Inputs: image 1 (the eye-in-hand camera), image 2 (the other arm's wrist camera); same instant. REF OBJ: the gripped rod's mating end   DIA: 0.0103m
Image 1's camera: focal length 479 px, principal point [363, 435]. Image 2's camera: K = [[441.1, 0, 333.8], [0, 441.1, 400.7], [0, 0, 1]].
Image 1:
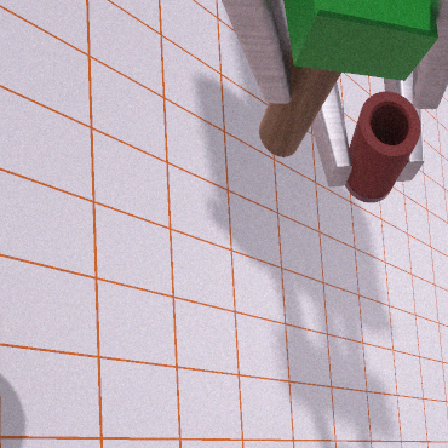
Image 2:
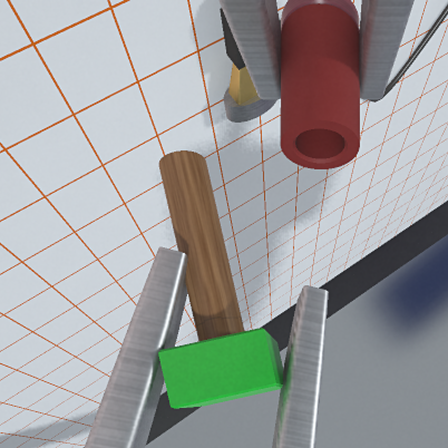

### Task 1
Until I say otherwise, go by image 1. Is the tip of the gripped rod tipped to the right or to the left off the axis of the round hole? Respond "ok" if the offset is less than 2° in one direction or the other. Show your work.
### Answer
Tip at [279, 135]
30 mm back along its center line: [319, 53]
If it were straight, that would be at [285, 42]
The difference has a component of 36.4 px to the right
At about 5.46 px/mm, that's 36.4 / 5.46 = 6.7 mm
Its back end leans asin(6.7 / 30) = 13° that way, so its tip points to the left
Answer: Left
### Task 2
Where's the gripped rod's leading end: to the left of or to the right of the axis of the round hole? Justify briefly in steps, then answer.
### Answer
Tip at [279, 135], round hole at [390, 123]
Gap along the axis ≈ 2.2 mm
Pushed straight in, it lands at [279, 140]
Its miss has a component of 104.7 px to the left
Scale that way ≈ 3.91 px/mm
Offset = 104.7 / 3.91 = 26.8 mm
Answer: Left
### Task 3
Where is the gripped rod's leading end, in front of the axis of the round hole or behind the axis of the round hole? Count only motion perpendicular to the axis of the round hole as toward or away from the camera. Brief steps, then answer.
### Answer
Image 1: tip at [279, 135], round hole at [390, 123]
Image 2: tip at [182, 164], round hole at [320, 147]
Let g be the gap along the axis, d the offset away from image 1's camera, and s the offset to the right in image 1
s ≈ -26.8 mm
In image 1 it looks -14.3 mm out along the axis: 0.58 g + 0.81 d + 0.12 s = -14.3
In image 2 it looks 3.9 mm out along the axis: 0.84 g - 0.5 d + 0.21 s = 3.9
Solving: g = 2.2 mm, d = -15.3 mm
Answer: In front
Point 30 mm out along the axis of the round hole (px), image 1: [428, 34]
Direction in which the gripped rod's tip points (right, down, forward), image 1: [-0.42, -0.03, 0.91]
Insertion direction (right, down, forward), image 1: [-0.21, -0.02, 0.98]
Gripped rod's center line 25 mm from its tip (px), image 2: [207, 274]
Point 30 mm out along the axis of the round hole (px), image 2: [320, 283]
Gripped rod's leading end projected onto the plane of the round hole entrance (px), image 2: [183, 154]
